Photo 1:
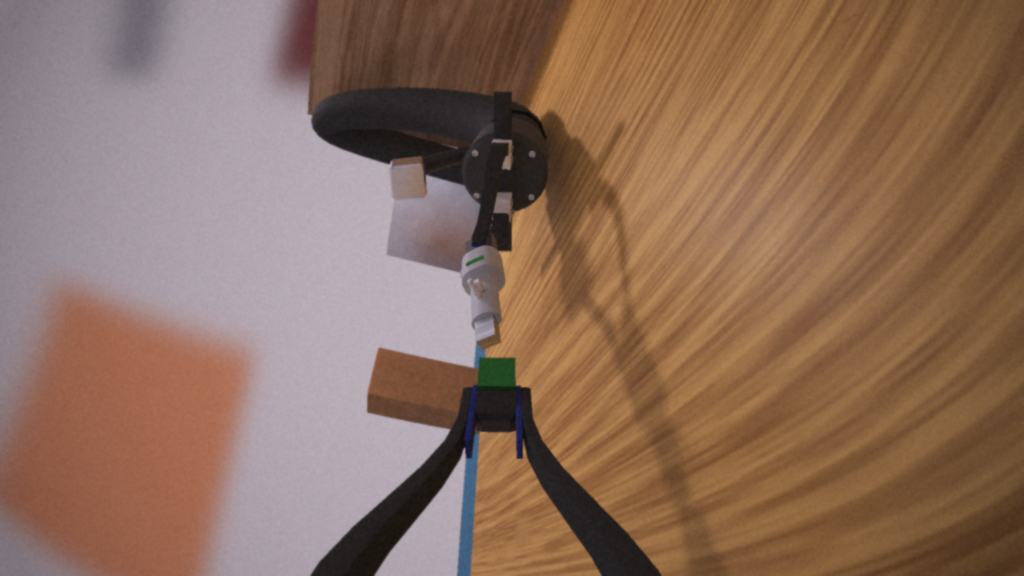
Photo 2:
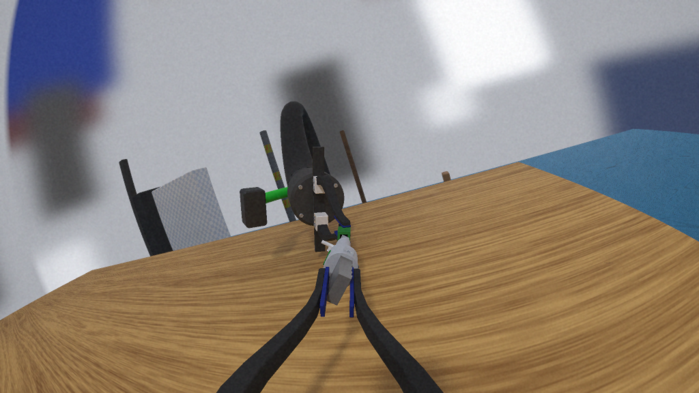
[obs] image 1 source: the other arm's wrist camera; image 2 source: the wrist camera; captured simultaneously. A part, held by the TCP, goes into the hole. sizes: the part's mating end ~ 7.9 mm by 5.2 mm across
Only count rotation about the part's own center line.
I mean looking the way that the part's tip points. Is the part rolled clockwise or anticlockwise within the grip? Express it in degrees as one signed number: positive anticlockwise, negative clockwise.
-25.0

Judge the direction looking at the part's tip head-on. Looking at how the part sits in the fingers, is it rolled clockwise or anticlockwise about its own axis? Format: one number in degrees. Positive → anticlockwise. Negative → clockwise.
25.0

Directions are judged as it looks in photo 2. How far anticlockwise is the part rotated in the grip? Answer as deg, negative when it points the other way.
-25.0

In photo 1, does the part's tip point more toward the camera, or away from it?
toward

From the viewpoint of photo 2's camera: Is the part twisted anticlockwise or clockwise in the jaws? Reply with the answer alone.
clockwise
